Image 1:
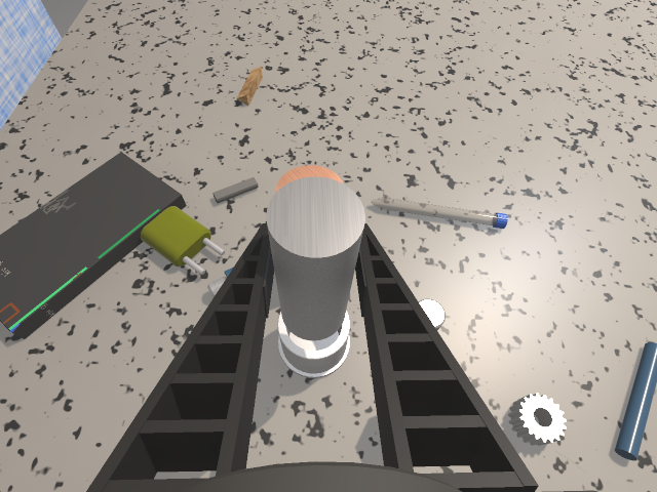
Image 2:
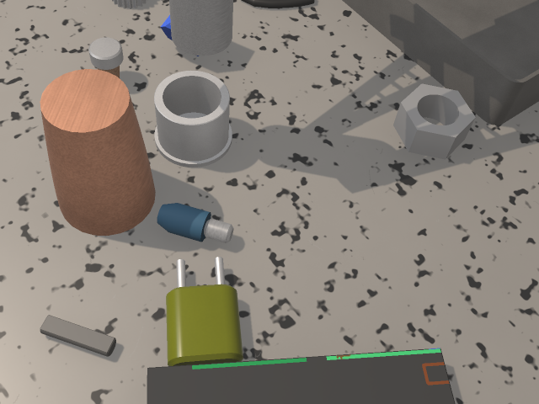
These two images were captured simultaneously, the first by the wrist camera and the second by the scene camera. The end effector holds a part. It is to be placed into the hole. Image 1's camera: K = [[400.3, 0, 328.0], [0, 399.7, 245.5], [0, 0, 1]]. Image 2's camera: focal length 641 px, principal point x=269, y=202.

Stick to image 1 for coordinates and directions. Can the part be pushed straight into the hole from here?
Not yet. Shift the part 7.8 mm away from the viewer. Then push it straight in.
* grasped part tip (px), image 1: x=313, y=309
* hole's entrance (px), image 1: x=314, y=322
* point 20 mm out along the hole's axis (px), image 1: x=313, y=309
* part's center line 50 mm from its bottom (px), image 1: x=314, y=258
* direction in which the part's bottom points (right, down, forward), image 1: [-0.04, 0.51, 0.86]
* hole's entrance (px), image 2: x=192, y=96
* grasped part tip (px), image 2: x=202, y=35
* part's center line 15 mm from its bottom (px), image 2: x=201, y=10
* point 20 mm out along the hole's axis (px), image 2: x=191, y=69
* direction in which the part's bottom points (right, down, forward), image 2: [-0.07, 0.59, 0.81]
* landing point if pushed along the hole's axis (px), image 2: x=203, y=90
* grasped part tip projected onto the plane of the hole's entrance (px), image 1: x=313, y=336
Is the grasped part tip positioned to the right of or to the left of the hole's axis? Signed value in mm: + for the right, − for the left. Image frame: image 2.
+6.1
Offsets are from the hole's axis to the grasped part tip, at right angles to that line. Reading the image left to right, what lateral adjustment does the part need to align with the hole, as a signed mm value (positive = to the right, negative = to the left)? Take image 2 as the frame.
-6.1 mm
